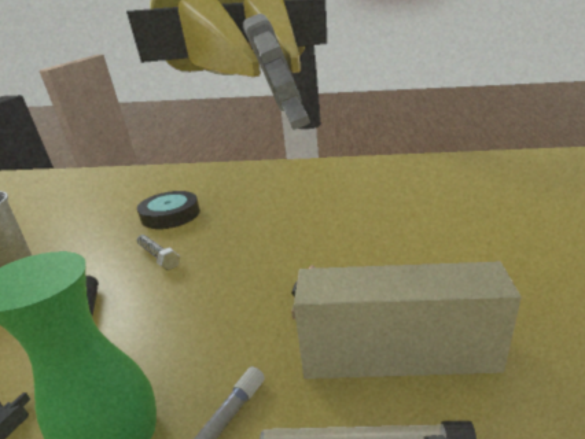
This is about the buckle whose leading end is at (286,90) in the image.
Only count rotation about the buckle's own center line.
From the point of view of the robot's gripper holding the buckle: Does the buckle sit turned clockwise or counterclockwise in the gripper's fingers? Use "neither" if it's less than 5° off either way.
Clockwise
